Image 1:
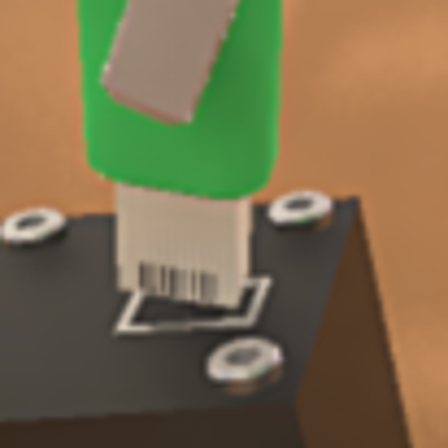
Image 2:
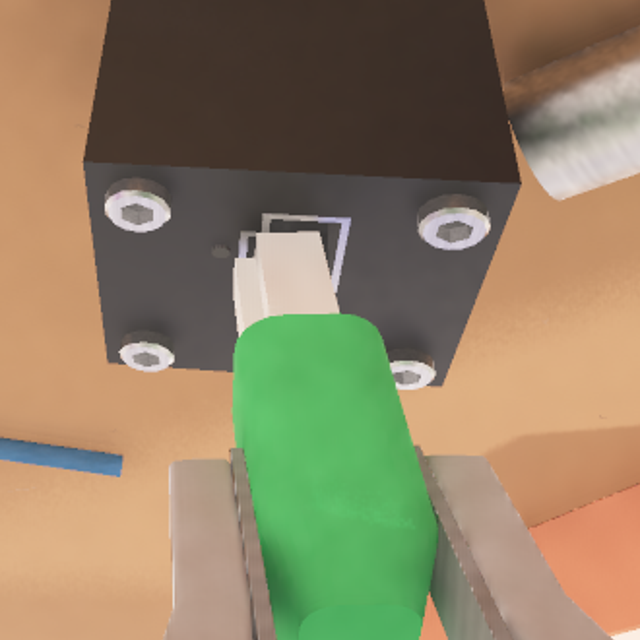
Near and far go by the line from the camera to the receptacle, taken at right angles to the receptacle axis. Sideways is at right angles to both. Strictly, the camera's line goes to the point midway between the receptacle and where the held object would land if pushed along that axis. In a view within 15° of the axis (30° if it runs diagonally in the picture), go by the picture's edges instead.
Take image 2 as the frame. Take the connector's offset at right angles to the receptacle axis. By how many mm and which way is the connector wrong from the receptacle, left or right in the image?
1.8 mm left
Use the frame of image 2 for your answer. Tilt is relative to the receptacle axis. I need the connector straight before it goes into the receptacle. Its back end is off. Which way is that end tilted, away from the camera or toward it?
Toward the camera.
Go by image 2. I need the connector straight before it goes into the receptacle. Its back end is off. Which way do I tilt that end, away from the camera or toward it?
Away from the camera.
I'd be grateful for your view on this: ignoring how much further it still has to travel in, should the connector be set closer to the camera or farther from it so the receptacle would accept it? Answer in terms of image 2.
closer
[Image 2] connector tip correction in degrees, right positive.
7
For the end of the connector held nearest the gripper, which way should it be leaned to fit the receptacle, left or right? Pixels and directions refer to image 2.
left
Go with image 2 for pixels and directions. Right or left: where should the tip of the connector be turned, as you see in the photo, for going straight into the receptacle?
right
